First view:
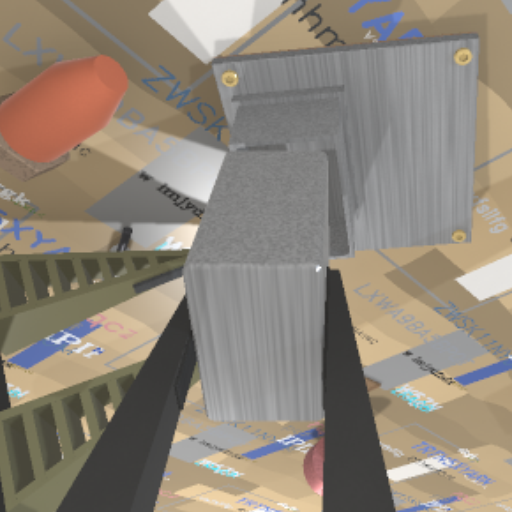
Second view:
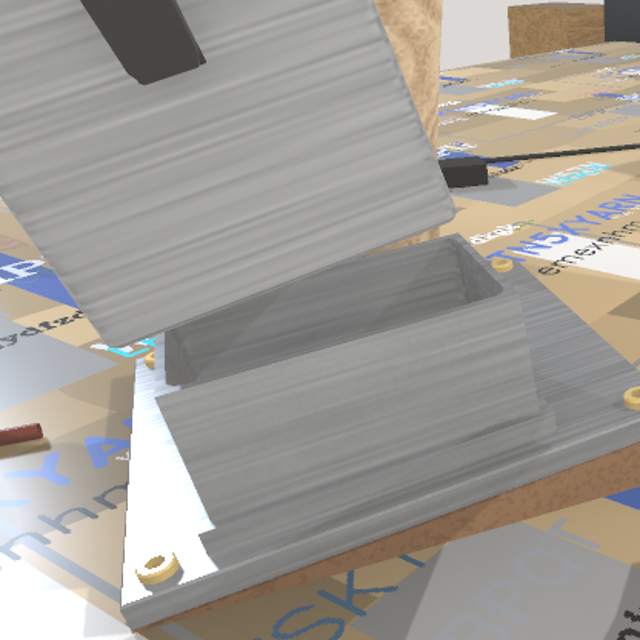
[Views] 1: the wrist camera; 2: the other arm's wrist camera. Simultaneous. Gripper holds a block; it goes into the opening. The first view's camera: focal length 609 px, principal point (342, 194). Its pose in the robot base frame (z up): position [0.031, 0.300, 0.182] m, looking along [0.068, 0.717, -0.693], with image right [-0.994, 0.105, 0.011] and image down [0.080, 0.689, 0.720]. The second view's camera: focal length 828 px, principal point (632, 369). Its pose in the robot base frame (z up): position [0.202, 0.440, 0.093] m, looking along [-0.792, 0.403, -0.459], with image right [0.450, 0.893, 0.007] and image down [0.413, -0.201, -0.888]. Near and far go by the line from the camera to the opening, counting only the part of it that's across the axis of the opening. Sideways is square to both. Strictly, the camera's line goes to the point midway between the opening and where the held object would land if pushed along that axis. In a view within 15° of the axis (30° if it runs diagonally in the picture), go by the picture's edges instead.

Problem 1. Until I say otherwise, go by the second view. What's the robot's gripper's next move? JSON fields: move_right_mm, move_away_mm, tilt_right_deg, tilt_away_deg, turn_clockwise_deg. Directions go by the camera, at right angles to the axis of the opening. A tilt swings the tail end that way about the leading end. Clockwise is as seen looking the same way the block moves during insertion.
{"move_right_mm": 3.8, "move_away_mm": 4.1, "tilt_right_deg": 10, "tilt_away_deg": -1, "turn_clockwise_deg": -6}
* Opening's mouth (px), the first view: (296, 205)
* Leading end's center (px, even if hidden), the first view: (280, 221)
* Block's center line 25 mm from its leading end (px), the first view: (272, 267)
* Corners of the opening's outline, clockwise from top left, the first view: (233, 148), (334, 139), (350, 255), (264, 261)
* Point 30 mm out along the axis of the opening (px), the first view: (290, 268)
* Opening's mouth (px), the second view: (331, 301)
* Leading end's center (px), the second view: (289, 249)
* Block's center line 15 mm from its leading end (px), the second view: (242, 160)
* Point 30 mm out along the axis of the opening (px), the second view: (277, 125)
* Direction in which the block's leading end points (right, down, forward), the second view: [0.25, 0.81, 0.54]
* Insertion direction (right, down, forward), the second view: [0.09, 0.86, 0.50]
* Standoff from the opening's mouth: 11.9 mm
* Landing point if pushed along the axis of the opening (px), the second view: (311, 316)
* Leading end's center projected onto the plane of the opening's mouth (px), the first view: (283, 197)
